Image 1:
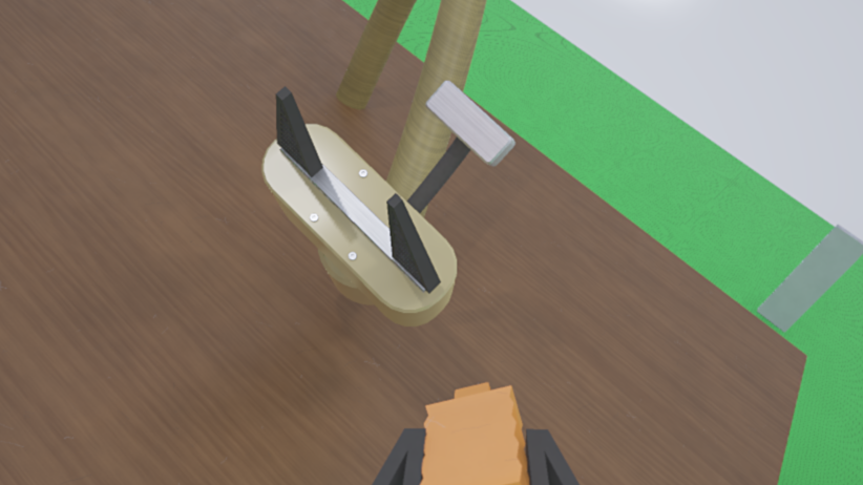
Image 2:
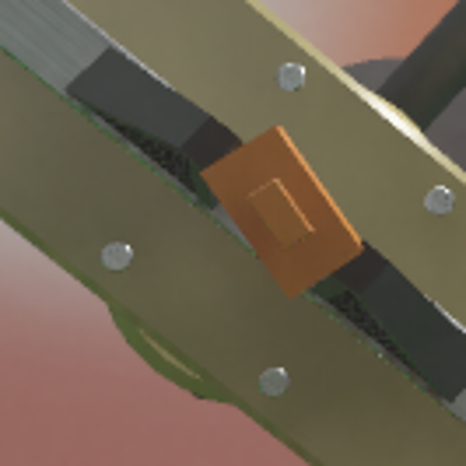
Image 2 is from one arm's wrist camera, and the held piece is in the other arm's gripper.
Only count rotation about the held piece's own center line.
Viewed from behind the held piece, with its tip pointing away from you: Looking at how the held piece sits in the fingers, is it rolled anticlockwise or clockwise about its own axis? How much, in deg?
anticlockwise, 15°
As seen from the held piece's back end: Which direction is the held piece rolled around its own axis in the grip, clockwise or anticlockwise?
anticlockwise
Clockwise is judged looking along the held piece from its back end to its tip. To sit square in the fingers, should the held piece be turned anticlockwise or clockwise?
clockwise
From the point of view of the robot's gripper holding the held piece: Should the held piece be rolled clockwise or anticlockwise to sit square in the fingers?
clockwise
